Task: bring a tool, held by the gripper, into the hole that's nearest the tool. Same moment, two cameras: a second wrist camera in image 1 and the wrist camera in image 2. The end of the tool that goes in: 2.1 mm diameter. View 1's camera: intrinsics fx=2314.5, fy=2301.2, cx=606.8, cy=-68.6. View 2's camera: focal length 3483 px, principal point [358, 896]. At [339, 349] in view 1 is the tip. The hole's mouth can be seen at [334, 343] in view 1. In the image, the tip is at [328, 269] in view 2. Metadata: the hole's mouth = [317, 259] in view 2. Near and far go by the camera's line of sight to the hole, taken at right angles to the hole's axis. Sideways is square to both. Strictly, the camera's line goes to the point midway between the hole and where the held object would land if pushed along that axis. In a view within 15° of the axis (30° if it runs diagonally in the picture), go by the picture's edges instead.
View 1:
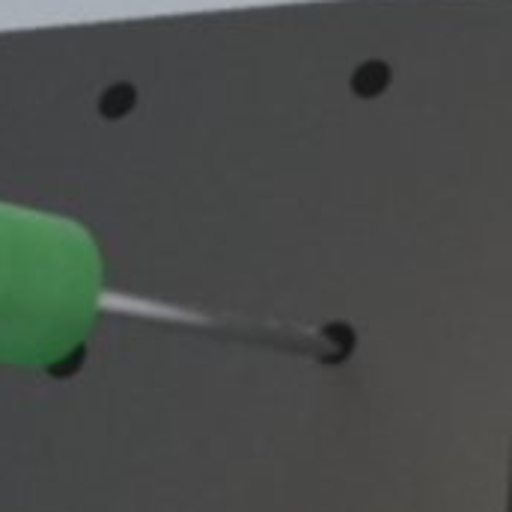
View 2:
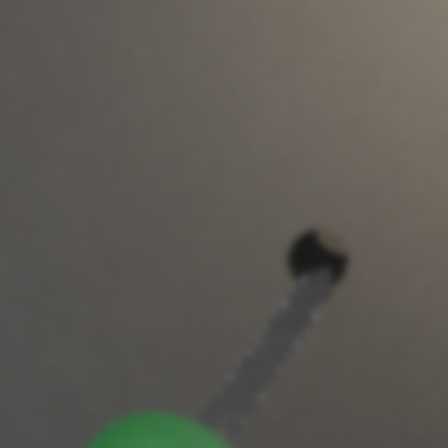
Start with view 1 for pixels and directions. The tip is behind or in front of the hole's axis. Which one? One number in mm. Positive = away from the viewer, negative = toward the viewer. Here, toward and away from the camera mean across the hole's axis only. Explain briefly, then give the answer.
Tip at [339, 349], hole at [334, 343]
Gap along the axis ≈ 0.2 mm
Pushed straight in, it lands at [340, 350]
Its miss has a component of 9.5 px toward the viewer
Scale that way ≈ 10.67 px/mm
Offset = 9.5 / 10.67 = 0.9 mm
Answer: -0.9
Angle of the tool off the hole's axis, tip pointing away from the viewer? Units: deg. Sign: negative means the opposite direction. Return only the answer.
-1
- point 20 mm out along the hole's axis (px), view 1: [227, 238]
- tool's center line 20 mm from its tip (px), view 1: [171, 316]
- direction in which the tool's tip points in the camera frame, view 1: [0.51, 0.27, 0.82]
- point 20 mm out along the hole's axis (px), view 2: [289, 299]
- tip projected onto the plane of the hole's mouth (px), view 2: [329, 269]
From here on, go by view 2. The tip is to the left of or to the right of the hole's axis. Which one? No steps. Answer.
right
